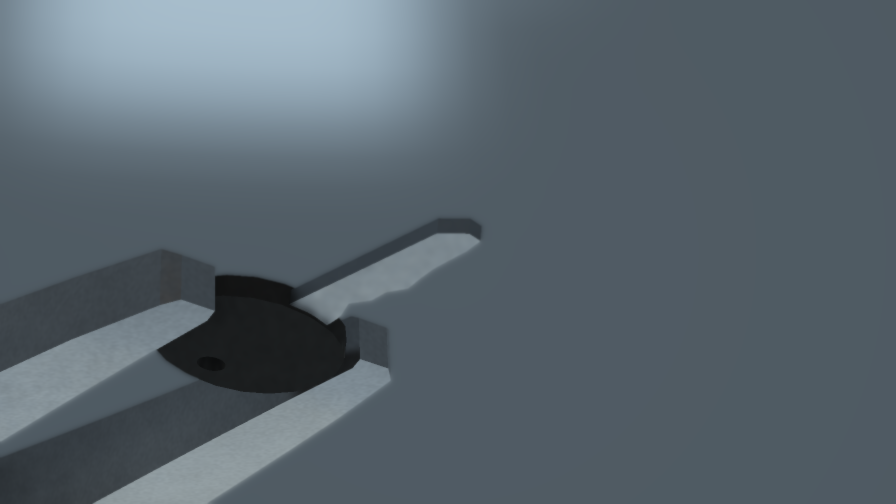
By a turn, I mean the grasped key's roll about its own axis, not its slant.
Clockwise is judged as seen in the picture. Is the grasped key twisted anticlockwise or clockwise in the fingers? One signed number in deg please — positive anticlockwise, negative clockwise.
-10
